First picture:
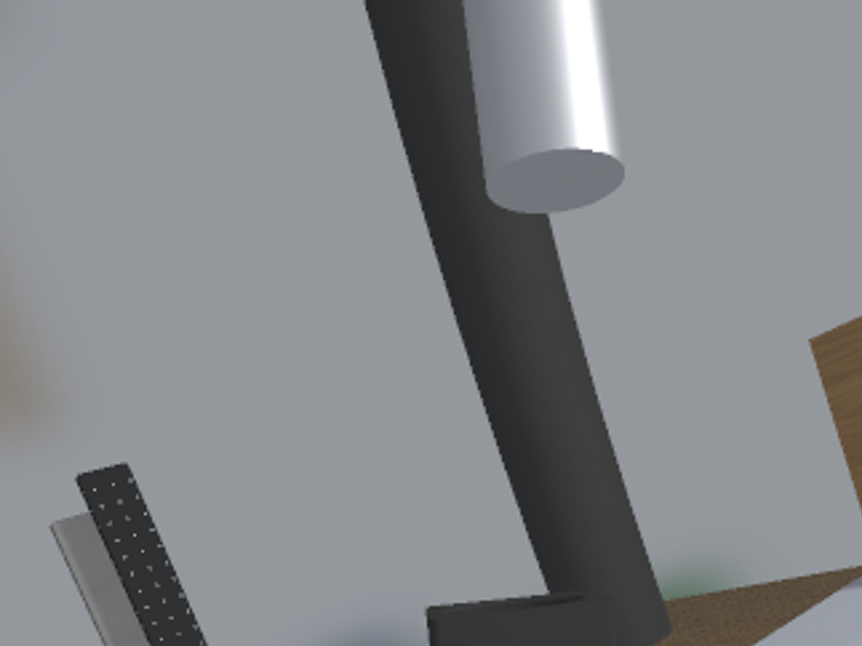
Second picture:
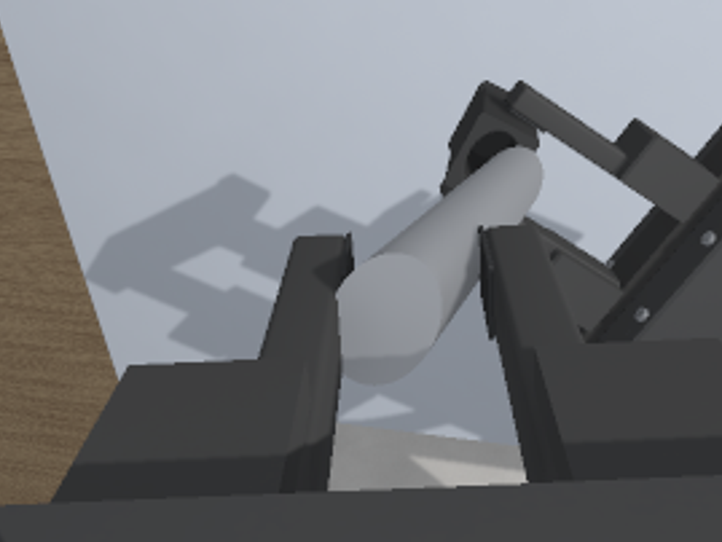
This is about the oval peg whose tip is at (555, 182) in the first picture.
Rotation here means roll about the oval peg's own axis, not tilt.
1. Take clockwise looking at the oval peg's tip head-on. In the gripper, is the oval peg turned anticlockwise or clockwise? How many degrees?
Anticlockwise, 33°
